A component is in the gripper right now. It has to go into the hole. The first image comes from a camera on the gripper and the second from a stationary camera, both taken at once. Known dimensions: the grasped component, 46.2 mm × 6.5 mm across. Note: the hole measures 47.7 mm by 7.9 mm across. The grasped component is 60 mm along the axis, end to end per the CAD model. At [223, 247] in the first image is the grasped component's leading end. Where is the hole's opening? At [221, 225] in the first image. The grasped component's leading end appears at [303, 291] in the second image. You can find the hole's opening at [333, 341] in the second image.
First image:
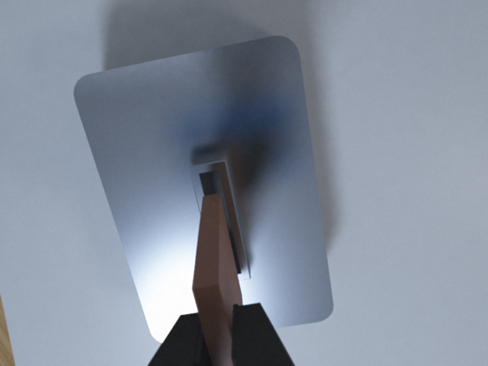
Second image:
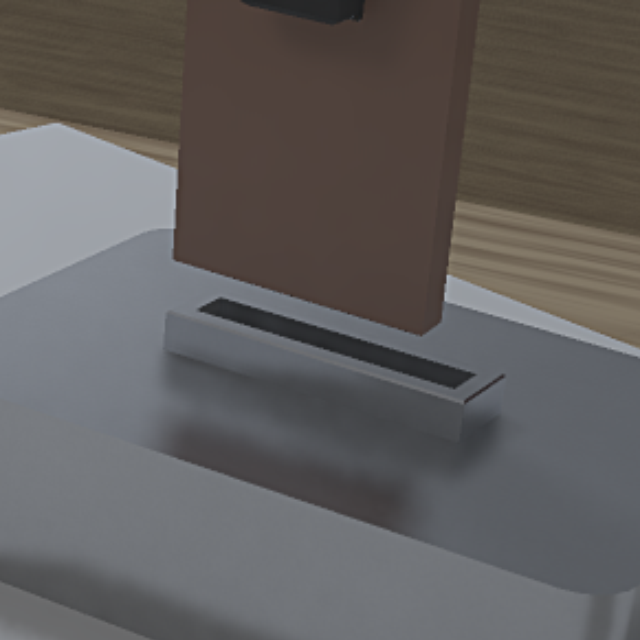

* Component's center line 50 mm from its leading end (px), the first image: [224, 337]
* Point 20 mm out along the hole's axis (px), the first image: [218, 251]
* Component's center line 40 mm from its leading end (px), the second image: [325, 49]
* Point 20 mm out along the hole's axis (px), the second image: [347, 223]
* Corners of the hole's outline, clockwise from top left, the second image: [195, 310], [220, 297], [477, 374], [454, 389]
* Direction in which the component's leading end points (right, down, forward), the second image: [-0.05, 0.85, 0.52]
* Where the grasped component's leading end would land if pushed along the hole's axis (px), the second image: [299, 331]
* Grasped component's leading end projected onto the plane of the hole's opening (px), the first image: [224, 239]

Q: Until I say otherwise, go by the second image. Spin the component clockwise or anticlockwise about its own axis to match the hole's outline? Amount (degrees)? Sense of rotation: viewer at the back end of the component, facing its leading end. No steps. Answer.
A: 0°

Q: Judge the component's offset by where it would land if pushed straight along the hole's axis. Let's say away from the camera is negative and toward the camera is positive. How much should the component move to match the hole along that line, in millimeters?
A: +2.9 mm

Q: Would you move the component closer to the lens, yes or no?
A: Yes

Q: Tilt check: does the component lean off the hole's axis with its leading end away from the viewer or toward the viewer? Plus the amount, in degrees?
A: Away, 3°

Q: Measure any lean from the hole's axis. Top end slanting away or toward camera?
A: toward
